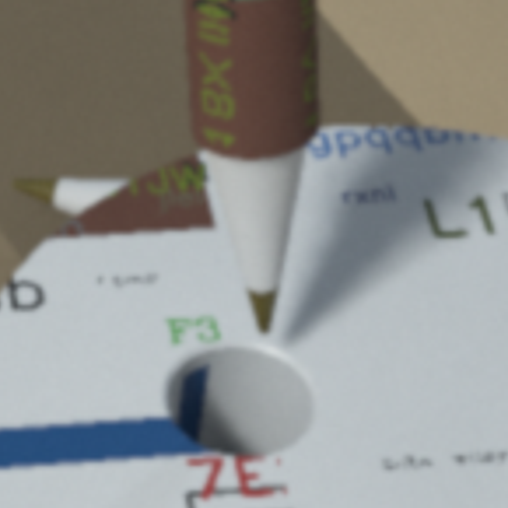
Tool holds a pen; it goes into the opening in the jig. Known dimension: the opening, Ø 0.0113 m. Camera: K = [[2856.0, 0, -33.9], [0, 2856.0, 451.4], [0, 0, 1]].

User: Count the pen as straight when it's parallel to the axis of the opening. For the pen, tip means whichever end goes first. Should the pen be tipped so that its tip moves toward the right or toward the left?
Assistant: Its tip should move toward the left.

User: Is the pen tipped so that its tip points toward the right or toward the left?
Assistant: Its tip points toward the right.

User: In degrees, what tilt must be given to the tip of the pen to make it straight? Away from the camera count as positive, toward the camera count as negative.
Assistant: +10.8°

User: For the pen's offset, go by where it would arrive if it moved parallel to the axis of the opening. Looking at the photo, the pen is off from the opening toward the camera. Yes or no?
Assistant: No

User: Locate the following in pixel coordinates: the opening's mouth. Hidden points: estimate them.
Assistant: [241, 398]

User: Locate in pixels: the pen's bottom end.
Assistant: [264, 330]

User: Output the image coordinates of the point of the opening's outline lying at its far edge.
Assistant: [249, 344]

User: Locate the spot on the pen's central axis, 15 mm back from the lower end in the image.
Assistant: [257, 163]

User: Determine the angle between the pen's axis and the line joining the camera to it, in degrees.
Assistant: 54.7

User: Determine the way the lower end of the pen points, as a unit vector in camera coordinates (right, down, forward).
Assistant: [0.10, 0.79, 0.61]

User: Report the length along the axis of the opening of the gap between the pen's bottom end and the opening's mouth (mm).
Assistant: 3.6

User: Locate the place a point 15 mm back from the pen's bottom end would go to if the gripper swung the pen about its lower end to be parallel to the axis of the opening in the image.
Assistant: [286, 189]

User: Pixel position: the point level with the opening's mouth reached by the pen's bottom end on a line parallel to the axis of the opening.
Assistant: [259, 362]

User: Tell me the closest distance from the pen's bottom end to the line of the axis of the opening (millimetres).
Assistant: 4.0
